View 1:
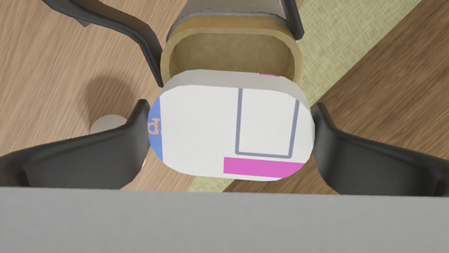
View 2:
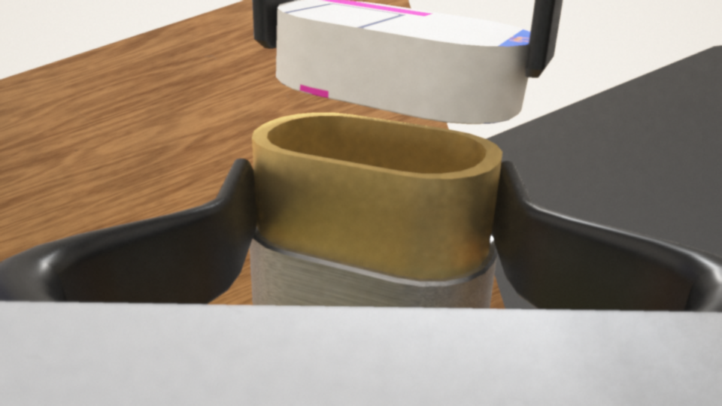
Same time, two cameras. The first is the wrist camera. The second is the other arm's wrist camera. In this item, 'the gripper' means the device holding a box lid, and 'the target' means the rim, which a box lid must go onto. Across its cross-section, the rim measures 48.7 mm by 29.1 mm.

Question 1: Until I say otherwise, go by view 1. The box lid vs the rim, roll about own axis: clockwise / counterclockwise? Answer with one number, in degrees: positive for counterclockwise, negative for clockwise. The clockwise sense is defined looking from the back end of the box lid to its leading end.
-1.1
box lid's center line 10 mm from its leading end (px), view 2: [402, 40]
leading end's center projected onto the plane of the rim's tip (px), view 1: [232, 106]
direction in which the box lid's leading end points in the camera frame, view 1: [0.09, -0.47, 0.88]
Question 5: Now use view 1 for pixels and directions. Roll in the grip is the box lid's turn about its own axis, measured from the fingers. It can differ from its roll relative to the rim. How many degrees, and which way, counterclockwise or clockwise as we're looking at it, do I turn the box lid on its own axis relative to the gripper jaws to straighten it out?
1.5 degrees counterclockwise
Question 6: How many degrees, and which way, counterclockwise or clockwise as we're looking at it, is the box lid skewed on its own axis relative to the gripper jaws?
1.5 degrees clockwise
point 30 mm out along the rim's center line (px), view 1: [230, 108]
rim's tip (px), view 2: [374, 140]
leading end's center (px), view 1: [232, 115]
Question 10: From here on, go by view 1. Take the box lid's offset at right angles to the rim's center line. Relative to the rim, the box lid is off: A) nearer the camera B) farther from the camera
B
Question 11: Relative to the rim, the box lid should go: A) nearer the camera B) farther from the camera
A
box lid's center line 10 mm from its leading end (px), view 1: [230, 129]
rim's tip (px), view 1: [231, 71]
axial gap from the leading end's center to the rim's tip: 7 mm
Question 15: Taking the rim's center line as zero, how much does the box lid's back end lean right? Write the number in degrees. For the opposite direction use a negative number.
-3.6
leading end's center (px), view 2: [396, 89]
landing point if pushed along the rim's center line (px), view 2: [394, 122]
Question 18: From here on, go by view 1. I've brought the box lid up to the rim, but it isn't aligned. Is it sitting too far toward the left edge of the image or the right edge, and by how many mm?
The right edge, 1 mm
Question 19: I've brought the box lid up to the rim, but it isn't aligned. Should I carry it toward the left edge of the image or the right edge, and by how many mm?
The left edge, 1 mm
